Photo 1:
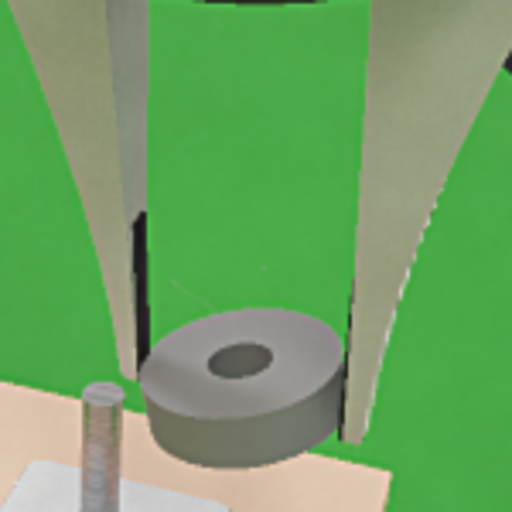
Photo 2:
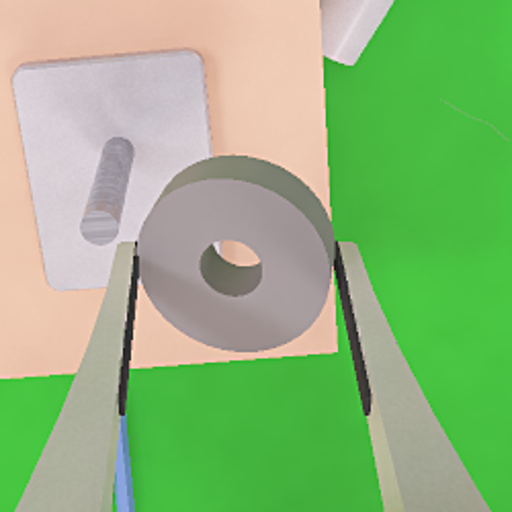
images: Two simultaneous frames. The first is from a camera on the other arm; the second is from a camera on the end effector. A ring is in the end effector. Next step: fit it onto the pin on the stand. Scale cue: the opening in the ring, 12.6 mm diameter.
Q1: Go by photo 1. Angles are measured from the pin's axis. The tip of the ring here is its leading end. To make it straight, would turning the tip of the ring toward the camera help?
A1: No
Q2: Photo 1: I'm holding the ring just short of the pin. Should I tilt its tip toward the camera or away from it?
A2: Away from the camera.
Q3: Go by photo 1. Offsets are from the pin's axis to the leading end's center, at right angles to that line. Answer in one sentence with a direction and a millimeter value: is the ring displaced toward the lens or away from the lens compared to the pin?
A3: It is displaced 10 mm toward the lens.
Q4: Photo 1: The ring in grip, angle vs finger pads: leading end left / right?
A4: Right
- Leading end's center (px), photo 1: (248, 410)
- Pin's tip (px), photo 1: (103, 393)
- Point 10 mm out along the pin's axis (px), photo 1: (104, 353)
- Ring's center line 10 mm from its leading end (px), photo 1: (241, 366)
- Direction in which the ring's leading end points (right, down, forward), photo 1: [0.17, 0.87, 0.46]
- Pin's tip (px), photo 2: (99, 228)
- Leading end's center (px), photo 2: (241, 239)
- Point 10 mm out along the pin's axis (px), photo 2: (93, 251)
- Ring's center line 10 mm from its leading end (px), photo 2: (232, 265)
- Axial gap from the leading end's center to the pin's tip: 6 mm
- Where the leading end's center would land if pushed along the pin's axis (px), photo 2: (240, 226)
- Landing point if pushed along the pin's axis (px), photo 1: (245, 434)
